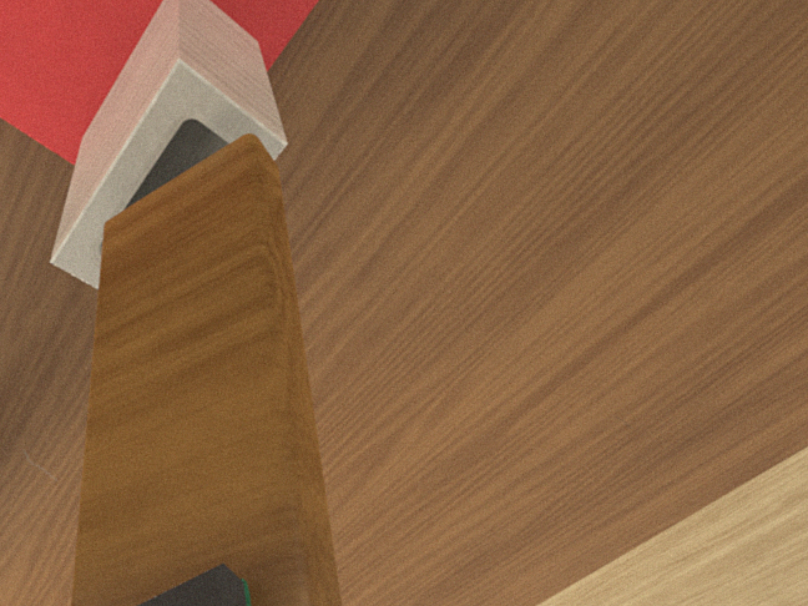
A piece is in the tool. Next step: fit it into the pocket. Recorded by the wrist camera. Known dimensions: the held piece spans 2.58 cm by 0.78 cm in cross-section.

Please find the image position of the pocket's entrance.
(162, 207)
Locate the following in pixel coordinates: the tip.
(188, 196)
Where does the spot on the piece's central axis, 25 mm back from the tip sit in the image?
(190, 330)
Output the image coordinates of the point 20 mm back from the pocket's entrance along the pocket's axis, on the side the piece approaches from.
(159, 278)
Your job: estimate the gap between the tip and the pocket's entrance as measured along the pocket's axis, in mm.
7.1
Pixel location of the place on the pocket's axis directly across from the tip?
(161, 230)
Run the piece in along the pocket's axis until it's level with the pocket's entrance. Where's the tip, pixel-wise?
(187, 174)
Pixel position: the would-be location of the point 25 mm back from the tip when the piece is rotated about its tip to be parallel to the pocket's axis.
(190, 297)
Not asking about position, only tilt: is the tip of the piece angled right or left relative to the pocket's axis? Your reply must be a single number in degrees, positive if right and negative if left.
-0.4
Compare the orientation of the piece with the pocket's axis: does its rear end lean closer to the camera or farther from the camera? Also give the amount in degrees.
11.3 degrees farther
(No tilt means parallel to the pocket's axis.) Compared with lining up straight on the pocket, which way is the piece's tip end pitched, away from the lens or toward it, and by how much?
Toward the lens, 11.3°
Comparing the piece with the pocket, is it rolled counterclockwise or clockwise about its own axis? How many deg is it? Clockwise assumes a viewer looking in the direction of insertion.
19.1 degrees clockwise
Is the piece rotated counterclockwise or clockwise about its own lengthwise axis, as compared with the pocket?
Clockwise
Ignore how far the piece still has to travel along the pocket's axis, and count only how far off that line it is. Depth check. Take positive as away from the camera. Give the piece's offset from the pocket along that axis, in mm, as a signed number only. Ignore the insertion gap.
-5.2
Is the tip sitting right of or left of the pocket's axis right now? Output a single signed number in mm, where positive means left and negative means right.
-3.8
